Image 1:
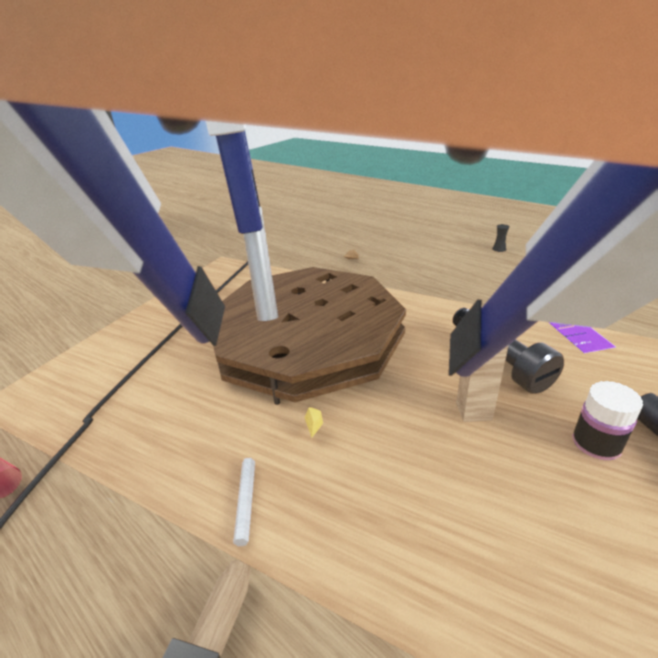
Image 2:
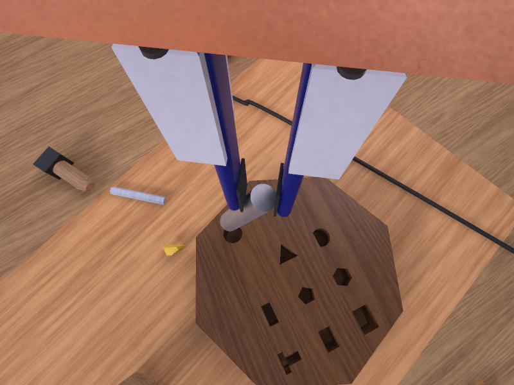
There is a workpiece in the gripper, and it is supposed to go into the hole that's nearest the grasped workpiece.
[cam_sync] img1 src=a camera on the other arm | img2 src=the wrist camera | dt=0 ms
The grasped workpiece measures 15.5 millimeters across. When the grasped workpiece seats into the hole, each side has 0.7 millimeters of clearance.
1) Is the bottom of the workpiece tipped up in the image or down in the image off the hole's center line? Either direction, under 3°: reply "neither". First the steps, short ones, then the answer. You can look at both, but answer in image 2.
Bottom at [229, 221]
50 mm back along its center line: [248, 208]
If it were straight, that would be at [221, 205]
The difference has a component of 2.2 px down in the image
At about 1.55 px/mm, that's 2.2 / 1.55 = 1.4 mm
Its tail end leans asin(1.4 / 50) = 2° that way, so its bottom points up in the image
=> neither

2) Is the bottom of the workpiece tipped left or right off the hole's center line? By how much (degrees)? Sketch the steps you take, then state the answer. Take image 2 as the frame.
Bottom at [229, 221]
50 mm back along its center line: [248, 208]
If it were straight, that would be at [221, 205]
The difference has a component of 25.9 px right
At about 1.59 px/mm, that's 25.9 / 1.59 = 16.3 mm
Its tail end leans asin(16.3 / 50) = 19° that way, so its bottom points left
=> left, 19°

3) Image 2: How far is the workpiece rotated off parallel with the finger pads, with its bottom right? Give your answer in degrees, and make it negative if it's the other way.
-19

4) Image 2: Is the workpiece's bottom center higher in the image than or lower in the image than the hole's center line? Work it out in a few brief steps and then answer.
Bottom at [229, 221], hole at [232, 233]
Gap along the axis ≈ 32.7 mm
Pushed straight in, it lands at [233, 228]
Its miss has a component of 5.0 px up in the image
Scale that way ≈ 1.12 px/mm
Offset = 5.0 / 1.12 = 4.5 mm
=> higher
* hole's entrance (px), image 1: [279, 352]
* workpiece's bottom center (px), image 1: [267, 318]
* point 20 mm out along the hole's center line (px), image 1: [275, 331]
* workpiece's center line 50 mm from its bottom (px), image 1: [257, 251]
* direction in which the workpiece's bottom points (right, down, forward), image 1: [0.12, 0.96, 0.25]
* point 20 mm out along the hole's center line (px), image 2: [230, 229]
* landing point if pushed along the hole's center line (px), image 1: [273, 352]

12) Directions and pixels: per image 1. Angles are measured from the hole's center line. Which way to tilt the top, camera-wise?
Toward the camera.

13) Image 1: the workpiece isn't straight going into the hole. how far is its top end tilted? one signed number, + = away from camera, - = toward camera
+19°
